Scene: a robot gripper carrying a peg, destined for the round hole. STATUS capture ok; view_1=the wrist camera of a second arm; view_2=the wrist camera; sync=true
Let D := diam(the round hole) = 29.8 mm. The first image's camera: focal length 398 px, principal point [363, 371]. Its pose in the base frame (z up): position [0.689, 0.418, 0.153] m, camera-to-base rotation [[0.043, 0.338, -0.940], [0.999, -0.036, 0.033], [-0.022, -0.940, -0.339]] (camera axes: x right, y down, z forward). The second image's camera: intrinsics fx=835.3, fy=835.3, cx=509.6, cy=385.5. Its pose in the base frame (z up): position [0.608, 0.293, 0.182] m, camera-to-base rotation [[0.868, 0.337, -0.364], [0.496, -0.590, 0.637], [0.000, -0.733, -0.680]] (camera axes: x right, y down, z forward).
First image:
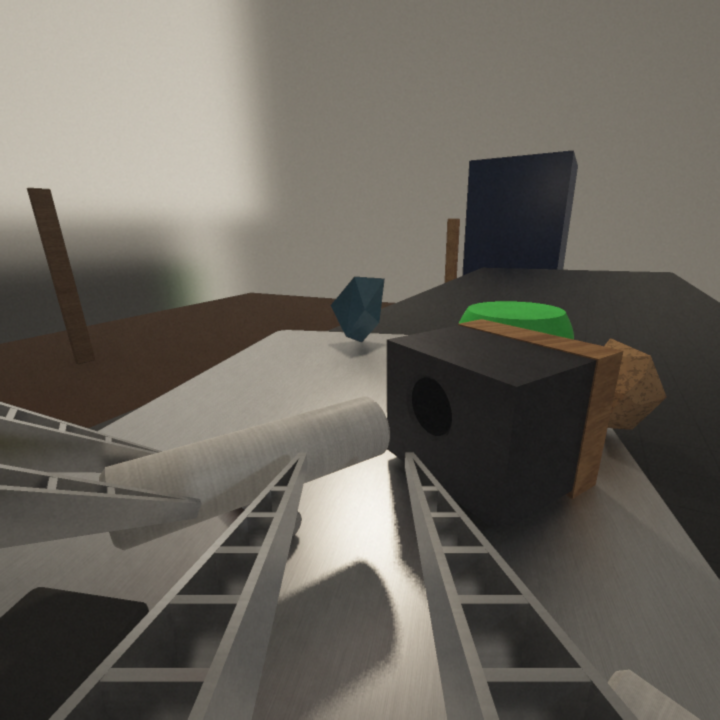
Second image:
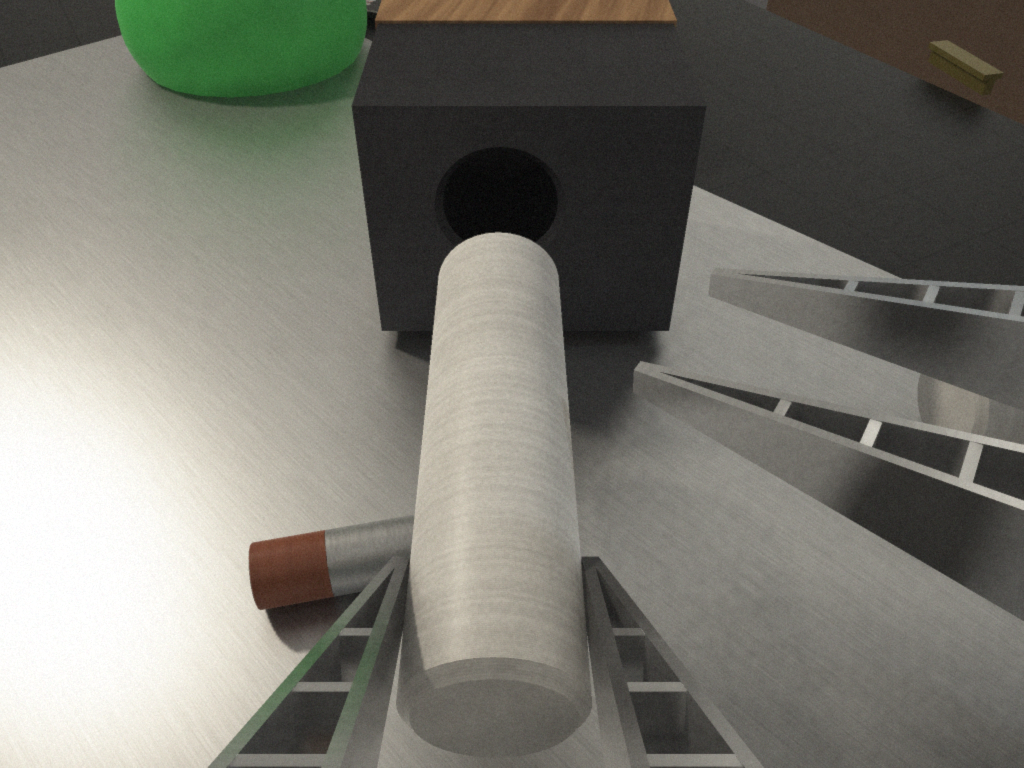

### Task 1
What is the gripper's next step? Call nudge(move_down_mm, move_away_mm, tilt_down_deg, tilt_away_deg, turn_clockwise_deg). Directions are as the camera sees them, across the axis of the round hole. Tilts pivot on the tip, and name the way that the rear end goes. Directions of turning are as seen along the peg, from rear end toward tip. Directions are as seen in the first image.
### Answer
nudge(0.1, -0.1, 0, 0, 0)
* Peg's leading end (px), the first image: [374, 424]
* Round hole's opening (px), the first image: [427, 407]
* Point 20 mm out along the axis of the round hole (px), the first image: [394, 418]
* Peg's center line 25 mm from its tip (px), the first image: [325, 440]
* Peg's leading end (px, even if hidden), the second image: [498, 279]
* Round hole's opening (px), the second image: [500, 207]
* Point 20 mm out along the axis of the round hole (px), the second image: [499, 251]
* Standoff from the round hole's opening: 31 mm
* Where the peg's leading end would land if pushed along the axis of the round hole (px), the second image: [499, 207]
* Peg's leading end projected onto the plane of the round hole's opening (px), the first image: [427, 407]
